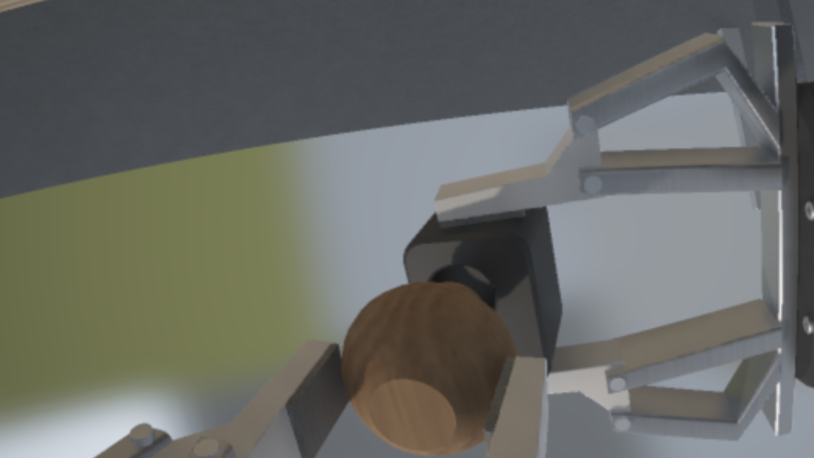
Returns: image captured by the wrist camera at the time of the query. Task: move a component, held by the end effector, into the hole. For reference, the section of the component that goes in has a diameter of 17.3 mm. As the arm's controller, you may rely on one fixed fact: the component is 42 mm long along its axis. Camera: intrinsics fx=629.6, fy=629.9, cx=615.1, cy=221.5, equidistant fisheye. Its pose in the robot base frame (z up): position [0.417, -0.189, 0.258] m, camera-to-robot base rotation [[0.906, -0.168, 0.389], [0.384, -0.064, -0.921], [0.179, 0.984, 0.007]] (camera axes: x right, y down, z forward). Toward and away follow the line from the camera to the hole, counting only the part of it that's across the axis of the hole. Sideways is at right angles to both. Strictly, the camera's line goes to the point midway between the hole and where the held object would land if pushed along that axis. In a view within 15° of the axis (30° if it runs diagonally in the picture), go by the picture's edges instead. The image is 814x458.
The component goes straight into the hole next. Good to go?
Not yet. Swing the component's rear end 2.7° to the left and 2.9° away from the viewer, pivoting on its tip. Then push it straight in.
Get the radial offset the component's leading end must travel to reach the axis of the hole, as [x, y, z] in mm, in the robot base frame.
[0.0, 0.0, 0.0]
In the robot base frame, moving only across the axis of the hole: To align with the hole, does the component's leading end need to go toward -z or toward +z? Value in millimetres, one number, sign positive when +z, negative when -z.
0.0
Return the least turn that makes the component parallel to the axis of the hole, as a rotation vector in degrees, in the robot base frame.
[1, -1, 4]
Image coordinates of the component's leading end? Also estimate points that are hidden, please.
(453, 312)
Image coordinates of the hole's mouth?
(460, 298)
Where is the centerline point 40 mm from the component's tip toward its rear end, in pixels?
(414, 410)
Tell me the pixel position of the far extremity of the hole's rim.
(447, 323)
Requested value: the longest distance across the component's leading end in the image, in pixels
67 px
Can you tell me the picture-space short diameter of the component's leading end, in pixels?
58 px
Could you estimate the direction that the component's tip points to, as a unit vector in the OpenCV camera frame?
[-0.04, -0.33, 0.94]
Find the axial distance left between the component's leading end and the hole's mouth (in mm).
7.7 mm
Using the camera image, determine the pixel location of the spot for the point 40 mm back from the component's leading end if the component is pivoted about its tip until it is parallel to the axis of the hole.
(402, 413)
